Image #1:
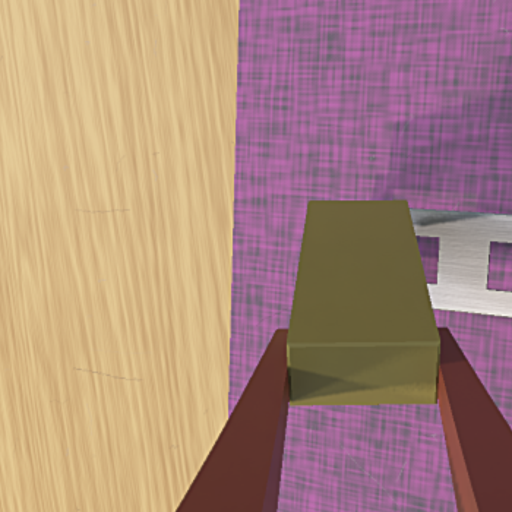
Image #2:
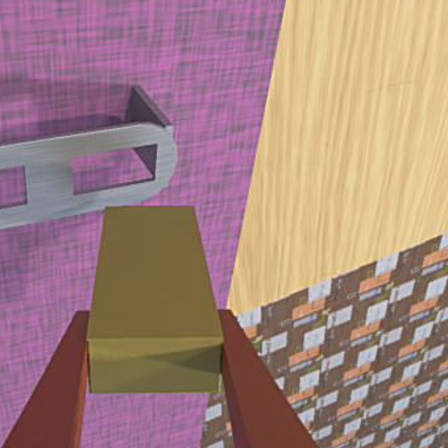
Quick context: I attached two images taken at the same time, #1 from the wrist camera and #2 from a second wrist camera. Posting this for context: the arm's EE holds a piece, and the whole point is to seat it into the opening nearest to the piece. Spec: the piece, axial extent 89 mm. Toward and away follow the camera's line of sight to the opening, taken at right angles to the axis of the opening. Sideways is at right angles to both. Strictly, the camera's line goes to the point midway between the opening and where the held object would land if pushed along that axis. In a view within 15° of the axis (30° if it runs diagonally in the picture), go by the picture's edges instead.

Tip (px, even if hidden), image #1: (357, 222)
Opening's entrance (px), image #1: (393, 257)
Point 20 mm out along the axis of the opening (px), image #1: (372, 262)
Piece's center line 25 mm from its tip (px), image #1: (359, 253)
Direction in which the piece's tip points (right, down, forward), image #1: [-0.01, -0.43, 0.90]
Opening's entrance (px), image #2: (115, 169)
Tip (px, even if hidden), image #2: (149, 225)
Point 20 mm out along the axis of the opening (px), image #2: (136, 201)
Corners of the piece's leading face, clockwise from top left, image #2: (107, 207), (192, 206), (191, 242), (108, 243)
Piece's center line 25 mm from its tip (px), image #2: (150, 253)
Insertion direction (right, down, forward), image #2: [-0.38, -0.63, 0.67]
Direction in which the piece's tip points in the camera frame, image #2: [-0.01, -0.43, 0.90]
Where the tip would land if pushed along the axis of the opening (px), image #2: (130, 194)
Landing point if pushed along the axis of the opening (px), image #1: (378, 220)
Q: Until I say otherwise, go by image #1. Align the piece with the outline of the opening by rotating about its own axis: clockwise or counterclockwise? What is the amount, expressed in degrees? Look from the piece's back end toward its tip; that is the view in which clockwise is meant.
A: 0°
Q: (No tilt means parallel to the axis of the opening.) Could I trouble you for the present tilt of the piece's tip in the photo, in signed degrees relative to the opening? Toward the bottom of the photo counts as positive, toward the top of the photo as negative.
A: -21°
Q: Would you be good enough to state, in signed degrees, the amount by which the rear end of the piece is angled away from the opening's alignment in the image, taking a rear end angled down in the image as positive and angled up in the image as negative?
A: +21°
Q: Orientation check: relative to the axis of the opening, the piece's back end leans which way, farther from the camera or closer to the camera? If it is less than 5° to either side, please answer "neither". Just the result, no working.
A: Closer
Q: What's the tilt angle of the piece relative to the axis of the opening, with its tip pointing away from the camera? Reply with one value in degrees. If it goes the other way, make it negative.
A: 18
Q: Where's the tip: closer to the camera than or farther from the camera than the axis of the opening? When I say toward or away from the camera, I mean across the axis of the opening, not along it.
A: Farther
